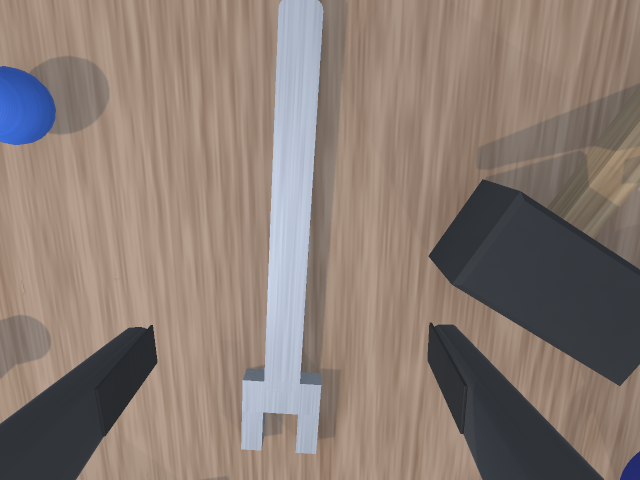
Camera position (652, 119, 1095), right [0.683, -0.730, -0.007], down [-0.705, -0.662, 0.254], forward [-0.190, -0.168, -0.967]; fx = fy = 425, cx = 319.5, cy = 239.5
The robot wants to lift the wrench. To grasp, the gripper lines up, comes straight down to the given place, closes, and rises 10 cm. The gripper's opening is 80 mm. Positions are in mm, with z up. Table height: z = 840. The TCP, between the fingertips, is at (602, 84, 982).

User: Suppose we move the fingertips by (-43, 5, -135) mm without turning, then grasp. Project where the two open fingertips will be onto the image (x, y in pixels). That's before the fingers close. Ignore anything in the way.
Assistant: (190, 277) and (319, 275)

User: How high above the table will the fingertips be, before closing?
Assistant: 7 mm

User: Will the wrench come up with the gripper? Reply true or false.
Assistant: true

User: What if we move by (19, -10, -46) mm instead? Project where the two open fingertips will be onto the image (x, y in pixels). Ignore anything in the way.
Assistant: (250, 270) and (453, 268)

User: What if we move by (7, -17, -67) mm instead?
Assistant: (251, 283) and (429, 281)

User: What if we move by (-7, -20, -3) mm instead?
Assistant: (194, 394) and (452, 392)

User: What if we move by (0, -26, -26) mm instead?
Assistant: (240, 353) and (460, 351)

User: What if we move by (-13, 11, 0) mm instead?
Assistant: (99, 351) and (369, 348)

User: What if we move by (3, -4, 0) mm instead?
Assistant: (171, 345) and (444, 343)
